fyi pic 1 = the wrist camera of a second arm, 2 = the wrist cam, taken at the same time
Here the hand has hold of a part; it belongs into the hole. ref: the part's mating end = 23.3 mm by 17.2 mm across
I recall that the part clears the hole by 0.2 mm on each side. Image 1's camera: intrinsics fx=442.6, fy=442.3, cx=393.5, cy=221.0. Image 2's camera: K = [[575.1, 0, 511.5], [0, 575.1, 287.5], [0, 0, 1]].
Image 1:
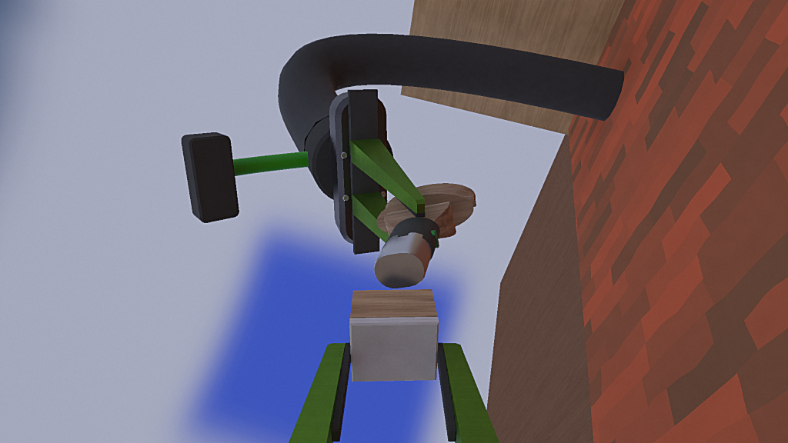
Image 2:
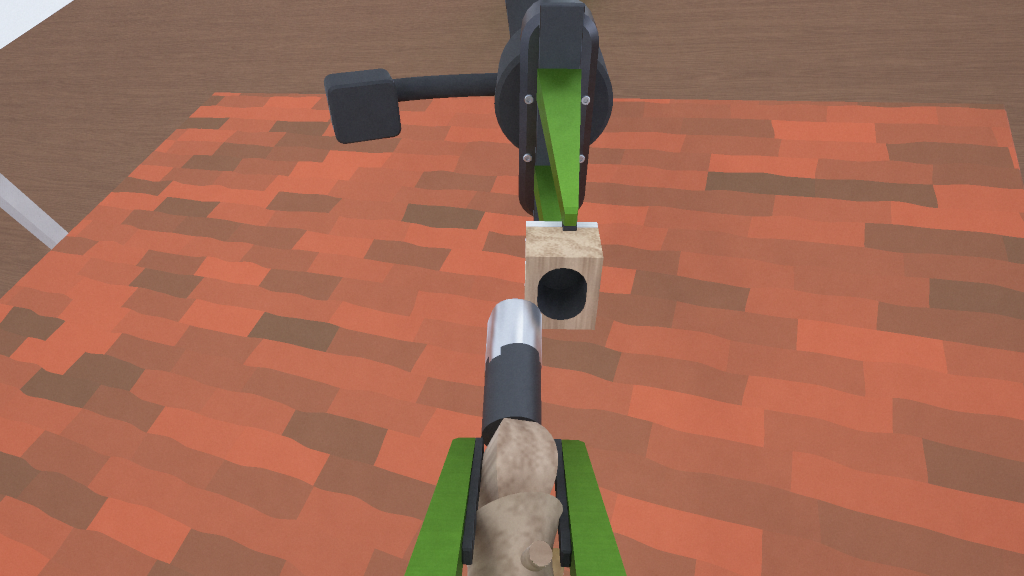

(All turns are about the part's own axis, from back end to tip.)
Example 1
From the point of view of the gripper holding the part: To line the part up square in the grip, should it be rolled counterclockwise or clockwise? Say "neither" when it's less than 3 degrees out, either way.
counterclockwise
